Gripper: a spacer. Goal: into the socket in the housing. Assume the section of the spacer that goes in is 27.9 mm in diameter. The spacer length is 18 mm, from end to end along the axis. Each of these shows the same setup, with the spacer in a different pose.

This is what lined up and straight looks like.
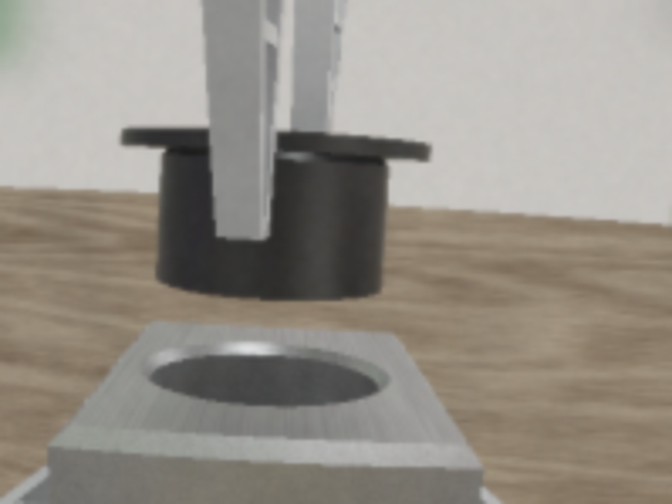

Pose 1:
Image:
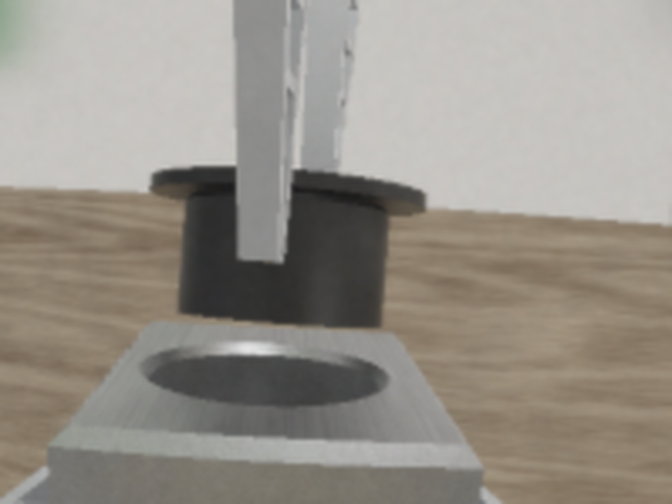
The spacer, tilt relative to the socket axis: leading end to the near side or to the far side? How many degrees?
Near side, 8°
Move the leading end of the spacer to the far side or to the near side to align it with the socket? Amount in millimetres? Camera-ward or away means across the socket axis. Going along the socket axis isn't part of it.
Near side, 9 mm
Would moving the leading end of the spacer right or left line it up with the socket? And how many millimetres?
Left, 2 mm
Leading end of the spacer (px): (279, 319)
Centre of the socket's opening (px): (264, 370)
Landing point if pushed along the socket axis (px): (277, 354)

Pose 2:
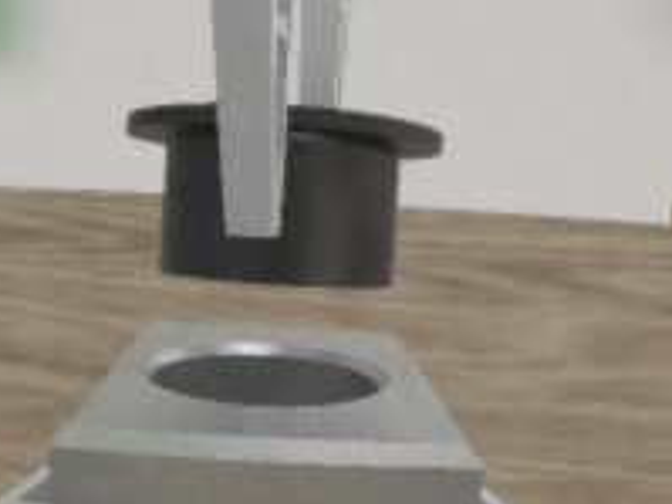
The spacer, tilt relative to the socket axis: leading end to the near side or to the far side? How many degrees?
Near side, 4°
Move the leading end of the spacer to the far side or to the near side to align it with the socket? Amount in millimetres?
Far side, 3 mm
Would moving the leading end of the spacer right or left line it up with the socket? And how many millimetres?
Left, 1 mm
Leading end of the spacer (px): (275, 277)
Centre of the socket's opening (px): (264, 370)
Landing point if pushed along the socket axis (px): (270, 377)

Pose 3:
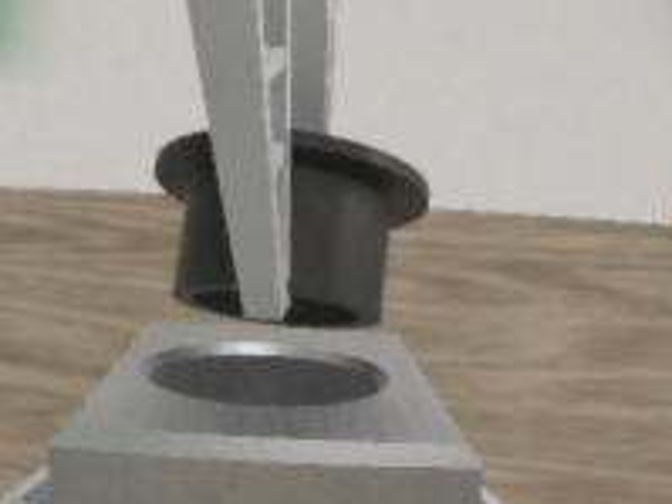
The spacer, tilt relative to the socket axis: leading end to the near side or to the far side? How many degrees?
Near side, 20°
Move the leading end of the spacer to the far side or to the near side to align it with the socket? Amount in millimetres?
Near side, 6 mm
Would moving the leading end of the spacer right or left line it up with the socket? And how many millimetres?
Left, 1 mm
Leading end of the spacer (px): (276, 309)
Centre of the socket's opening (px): (264, 370)
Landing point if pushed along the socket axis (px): (273, 359)
